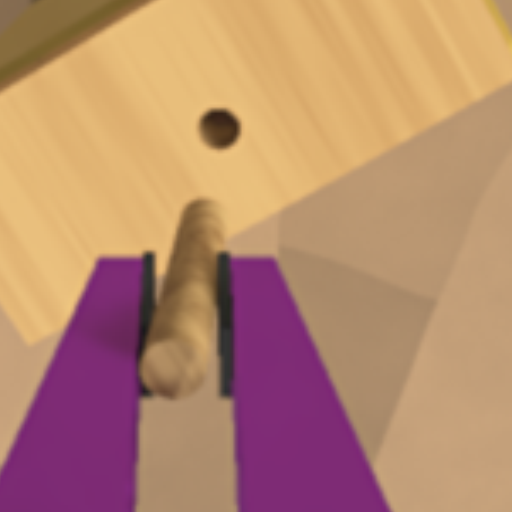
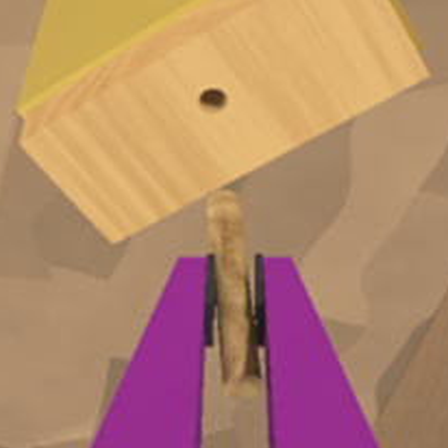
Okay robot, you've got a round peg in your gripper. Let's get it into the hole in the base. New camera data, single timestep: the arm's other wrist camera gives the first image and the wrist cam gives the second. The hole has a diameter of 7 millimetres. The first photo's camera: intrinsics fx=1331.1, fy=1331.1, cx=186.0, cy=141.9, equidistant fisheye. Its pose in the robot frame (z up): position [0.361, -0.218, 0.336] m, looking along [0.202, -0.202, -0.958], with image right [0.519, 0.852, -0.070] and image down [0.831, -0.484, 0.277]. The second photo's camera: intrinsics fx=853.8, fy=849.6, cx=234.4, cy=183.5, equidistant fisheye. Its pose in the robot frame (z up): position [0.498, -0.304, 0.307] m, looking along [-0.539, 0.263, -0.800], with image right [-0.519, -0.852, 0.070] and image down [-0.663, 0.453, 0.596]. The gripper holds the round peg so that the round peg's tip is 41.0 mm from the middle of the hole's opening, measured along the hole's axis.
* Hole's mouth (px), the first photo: (219, 129)
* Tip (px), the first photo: (204, 221)
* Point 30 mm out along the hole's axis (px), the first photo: (208, 187)
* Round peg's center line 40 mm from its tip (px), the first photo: (178, 344)
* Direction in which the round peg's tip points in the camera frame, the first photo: [0.08, -0.25, 0.96]
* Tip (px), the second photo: (223, 202)
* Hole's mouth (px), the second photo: (213, 100)
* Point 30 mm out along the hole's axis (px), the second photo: (220, 174)
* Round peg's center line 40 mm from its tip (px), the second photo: (239, 356)
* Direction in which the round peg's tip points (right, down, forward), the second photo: [-0.08, -0.61, 0.79]
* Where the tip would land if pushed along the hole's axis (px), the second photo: (213, 97)
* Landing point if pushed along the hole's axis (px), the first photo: (219, 135)

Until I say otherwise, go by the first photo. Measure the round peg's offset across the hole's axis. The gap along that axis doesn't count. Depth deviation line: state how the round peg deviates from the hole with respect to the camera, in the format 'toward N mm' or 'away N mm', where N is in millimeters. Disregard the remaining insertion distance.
away 1.0 mm

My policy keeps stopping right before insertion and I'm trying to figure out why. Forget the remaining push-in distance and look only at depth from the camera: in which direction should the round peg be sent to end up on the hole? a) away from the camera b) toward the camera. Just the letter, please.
b

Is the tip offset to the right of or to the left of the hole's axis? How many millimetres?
Right, 0.2 mm

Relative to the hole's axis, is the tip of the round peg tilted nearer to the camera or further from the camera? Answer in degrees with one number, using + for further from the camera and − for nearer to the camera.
+1
